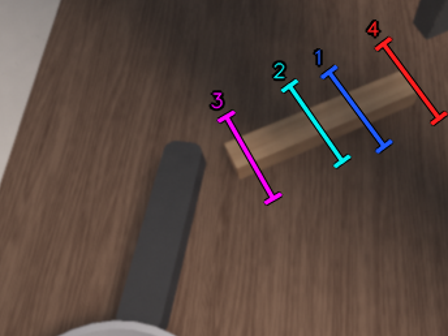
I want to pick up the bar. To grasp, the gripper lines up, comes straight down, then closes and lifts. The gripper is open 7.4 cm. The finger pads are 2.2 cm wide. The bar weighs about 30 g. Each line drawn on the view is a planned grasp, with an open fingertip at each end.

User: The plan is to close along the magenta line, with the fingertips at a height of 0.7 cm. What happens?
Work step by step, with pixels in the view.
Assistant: Open fingertips: (226, 116) and (273, 198)
Way in: clear.
The fingers overlap it by 0.9 cm from their tips.
Width at the pads: 2.1 cm
Once gripped, the pads press on it head-on.
Weight: about 30 g
Center of mass: (323, 122), 6.0 cm horizontally from the middle of where it's gripped
The pads can hold that.
Answer: It's held firmly, and lifts cleanly.
